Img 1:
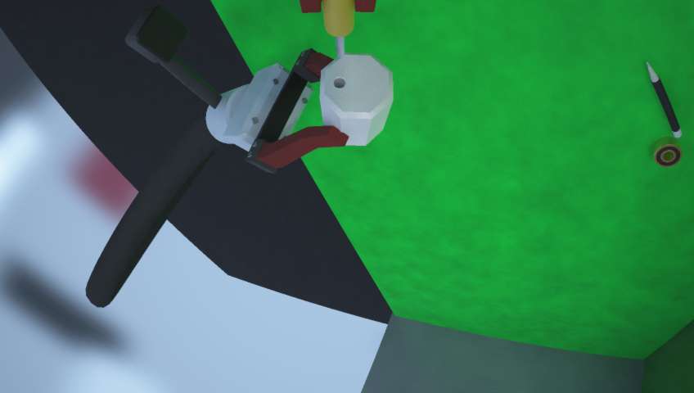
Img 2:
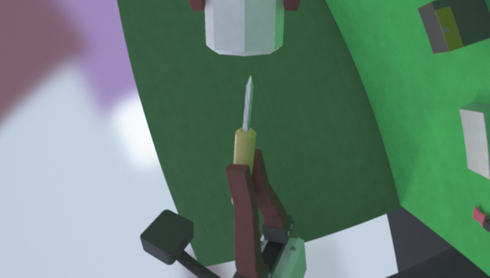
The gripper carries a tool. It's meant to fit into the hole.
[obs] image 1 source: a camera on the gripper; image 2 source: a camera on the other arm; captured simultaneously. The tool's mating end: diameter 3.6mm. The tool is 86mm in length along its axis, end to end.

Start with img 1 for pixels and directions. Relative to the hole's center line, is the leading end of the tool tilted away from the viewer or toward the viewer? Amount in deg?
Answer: away, 4°
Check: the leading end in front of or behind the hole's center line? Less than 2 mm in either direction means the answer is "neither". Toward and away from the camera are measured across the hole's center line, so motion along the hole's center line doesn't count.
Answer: behind
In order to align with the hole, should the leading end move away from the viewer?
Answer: no
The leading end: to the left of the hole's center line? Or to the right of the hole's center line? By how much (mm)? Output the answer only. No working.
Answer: right, 1 mm
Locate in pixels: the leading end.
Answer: (340, 59)
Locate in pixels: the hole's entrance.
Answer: (339, 82)
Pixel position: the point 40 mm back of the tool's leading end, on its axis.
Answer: (339, 14)
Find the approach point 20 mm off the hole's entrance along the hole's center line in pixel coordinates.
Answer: (339, 63)
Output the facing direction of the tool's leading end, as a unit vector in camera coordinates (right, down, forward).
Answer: [0.00, 0.07, 1.00]
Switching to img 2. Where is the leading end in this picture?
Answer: (250, 75)
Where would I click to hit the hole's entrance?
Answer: (237, 51)
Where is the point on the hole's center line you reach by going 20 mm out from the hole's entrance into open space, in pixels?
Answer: (237, 90)
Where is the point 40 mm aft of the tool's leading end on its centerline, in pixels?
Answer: (244, 145)
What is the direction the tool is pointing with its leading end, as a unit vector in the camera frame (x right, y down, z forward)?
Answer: [0.07, -0.85, -0.53]
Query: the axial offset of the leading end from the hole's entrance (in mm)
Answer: 11 mm
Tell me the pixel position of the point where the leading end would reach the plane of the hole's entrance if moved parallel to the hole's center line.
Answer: (250, 52)
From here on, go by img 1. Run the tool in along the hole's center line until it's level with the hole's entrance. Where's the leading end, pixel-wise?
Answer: (340, 70)
